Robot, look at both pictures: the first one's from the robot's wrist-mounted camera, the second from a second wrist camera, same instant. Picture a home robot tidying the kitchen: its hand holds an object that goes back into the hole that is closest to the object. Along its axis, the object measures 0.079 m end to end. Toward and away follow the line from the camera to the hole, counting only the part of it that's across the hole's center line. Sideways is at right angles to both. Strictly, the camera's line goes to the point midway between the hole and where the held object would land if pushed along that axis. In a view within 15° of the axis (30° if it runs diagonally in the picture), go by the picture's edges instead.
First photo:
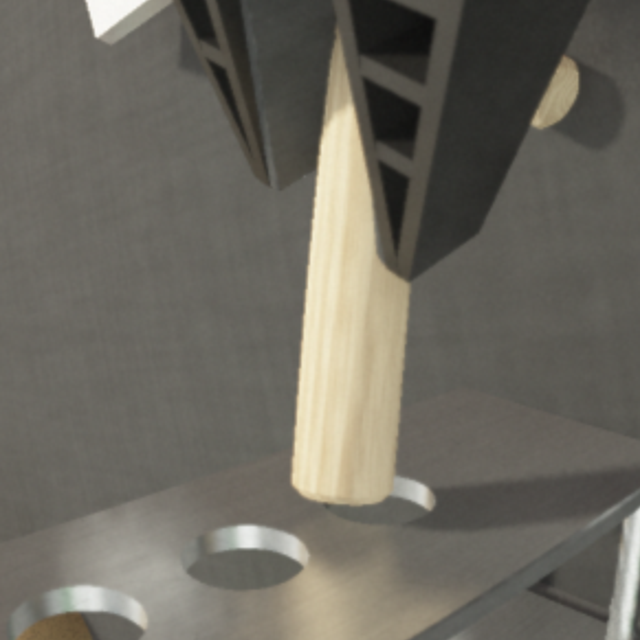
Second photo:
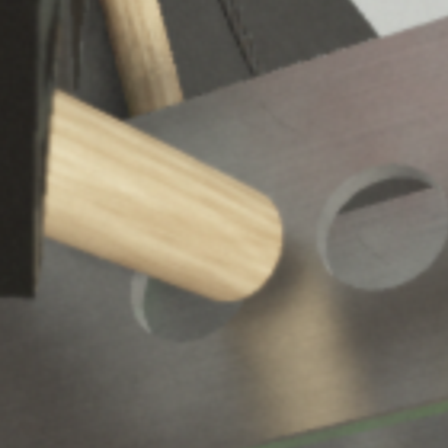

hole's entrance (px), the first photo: (378, 498)
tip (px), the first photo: (342, 494)
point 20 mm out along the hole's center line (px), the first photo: (381, 360)
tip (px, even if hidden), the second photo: (238, 246)
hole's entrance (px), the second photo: (190, 279)
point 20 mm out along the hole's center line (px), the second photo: (110, 201)
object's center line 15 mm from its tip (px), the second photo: (157, 211)
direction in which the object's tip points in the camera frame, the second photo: [0.62, 0.22, 0.75]
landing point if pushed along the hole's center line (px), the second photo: (249, 259)
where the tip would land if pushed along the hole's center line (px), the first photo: (342, 517)
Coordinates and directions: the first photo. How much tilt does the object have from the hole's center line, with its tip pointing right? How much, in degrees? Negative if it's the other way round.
-4
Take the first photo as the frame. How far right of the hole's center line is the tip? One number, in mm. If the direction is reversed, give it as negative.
-4.9
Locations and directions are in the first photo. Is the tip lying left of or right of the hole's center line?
left
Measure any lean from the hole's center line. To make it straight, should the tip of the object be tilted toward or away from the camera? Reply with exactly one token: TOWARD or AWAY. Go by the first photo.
AWAY
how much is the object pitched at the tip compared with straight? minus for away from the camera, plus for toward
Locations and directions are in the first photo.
+14°
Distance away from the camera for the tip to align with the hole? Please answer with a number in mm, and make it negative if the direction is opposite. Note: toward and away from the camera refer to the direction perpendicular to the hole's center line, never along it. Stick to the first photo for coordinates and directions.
+5.7
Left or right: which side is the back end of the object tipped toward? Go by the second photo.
Left
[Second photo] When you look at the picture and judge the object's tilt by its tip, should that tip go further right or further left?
The tip should go further left.
